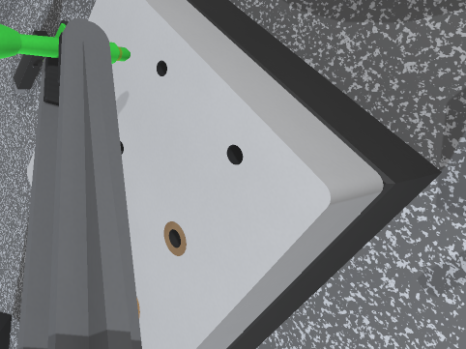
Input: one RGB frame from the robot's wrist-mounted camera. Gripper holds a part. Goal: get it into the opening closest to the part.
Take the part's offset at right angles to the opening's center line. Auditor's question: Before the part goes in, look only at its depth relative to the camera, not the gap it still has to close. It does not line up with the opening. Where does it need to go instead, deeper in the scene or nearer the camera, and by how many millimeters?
Nearer the camera, 2.5 mm
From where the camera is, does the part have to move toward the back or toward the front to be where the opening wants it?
front
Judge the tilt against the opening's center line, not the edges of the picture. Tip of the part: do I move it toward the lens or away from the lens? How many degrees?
Toward the lens, 5°
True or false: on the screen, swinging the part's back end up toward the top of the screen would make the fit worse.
True
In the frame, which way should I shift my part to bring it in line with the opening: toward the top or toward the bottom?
bottom
